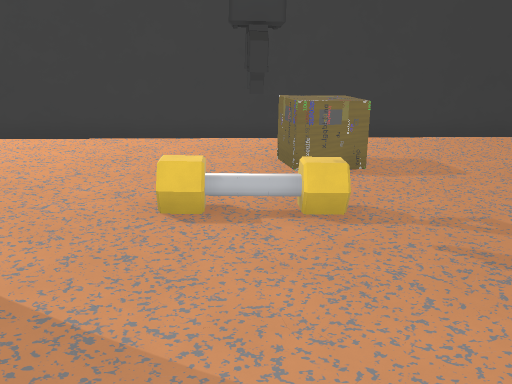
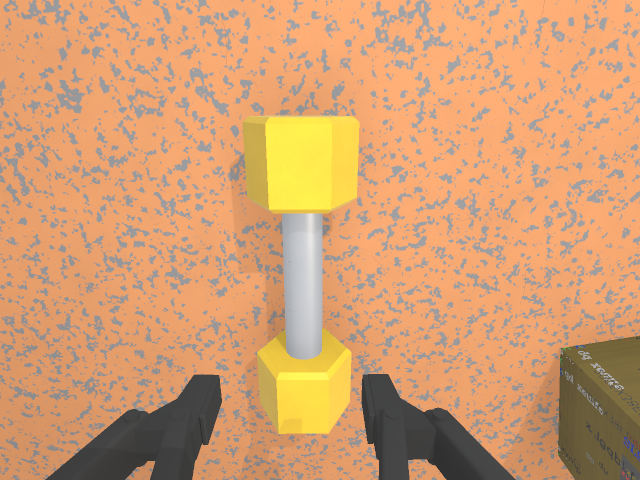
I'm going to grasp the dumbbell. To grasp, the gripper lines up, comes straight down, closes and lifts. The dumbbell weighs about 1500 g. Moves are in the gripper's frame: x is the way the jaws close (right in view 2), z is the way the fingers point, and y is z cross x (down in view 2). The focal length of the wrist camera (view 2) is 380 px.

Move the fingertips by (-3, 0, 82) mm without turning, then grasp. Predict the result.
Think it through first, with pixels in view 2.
Open fingertips: (250, 290) and (341, 290)
Their height above the table: 42 mm
Way in: clear.
Between the pads: nothing. They close 3 mm short of it.
Answer: The fingers miss it, and close on air.
